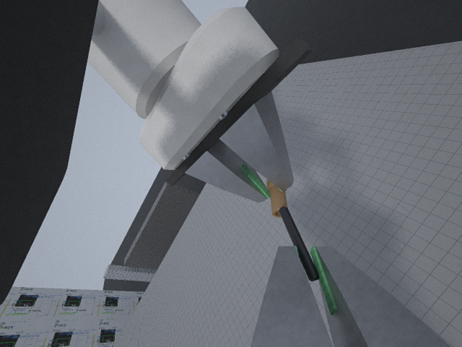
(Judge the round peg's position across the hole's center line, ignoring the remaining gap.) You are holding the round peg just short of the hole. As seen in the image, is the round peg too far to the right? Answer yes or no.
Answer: Yes
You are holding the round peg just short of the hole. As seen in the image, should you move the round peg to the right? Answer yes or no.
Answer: No
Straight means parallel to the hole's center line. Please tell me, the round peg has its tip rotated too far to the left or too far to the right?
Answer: Too far to the left.
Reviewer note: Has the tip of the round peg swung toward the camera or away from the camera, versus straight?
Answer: The tip has swung 12° toward the camera.
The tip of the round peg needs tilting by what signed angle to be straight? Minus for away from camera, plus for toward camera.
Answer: -12°
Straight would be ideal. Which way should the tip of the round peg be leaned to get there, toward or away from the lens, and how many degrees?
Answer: Away from the lens, 12°
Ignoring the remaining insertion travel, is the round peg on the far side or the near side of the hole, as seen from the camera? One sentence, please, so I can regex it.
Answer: It is on the near side.
